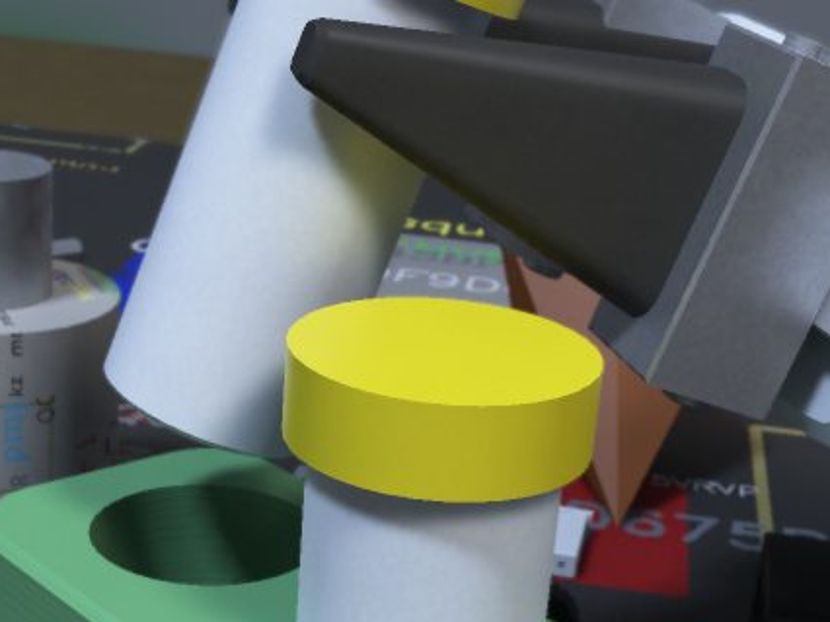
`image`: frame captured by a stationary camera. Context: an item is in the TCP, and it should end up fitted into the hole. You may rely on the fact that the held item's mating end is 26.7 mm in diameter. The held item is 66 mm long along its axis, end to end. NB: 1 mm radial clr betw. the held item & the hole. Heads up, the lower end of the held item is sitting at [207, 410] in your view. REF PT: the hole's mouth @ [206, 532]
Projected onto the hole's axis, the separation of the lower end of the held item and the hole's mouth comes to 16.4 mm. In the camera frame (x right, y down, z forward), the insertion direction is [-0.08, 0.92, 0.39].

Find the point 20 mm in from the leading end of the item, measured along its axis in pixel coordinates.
[267, 259]
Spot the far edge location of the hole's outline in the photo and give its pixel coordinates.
[208, 484]
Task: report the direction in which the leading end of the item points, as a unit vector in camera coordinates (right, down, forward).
[-0.38, 0.87, 0.30]
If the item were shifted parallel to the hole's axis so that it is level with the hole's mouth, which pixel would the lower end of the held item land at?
[203, 533]
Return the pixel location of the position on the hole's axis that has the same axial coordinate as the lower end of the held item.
[210, 409]
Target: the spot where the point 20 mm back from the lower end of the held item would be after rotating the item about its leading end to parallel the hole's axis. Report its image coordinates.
[213, 249]
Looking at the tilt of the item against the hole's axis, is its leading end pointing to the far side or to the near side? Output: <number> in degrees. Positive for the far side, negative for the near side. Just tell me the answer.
-2
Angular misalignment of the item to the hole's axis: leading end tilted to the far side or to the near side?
Near side
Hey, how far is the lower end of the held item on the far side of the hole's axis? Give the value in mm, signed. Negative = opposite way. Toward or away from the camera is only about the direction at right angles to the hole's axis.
-0.3
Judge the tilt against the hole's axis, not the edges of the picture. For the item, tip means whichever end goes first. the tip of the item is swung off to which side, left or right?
left
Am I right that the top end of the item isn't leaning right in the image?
No
